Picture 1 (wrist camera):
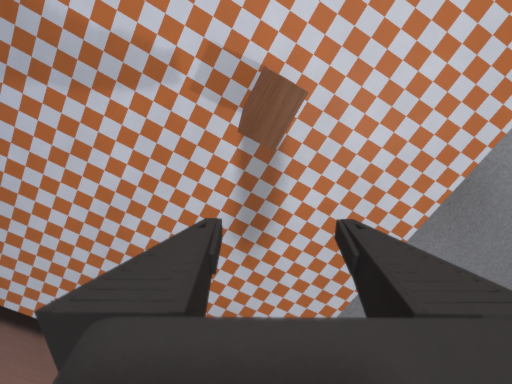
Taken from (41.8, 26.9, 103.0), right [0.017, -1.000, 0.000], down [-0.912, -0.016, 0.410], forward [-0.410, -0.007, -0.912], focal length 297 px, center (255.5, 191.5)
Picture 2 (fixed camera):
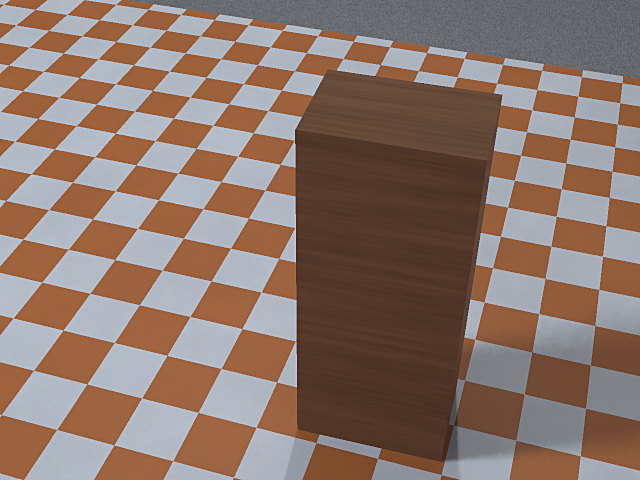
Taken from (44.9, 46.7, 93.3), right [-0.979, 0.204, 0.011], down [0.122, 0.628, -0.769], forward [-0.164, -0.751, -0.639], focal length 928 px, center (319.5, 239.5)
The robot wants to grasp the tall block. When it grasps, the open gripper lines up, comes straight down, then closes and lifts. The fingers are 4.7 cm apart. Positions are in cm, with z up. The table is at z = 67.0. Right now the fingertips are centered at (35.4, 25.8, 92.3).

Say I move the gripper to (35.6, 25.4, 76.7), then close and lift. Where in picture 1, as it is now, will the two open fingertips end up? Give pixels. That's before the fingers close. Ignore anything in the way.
(244, 134) and (297, 135)

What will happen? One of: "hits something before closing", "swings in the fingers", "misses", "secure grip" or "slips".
hits something before closing

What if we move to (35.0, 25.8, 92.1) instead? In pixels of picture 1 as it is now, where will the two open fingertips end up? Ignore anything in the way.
(223, 234) and (333, 235)

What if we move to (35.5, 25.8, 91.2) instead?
(224, 211) and (329, 212)

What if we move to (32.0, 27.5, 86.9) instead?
(205, 229) and (280, 229)

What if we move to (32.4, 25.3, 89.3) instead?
(239, 246) and (325, 246)
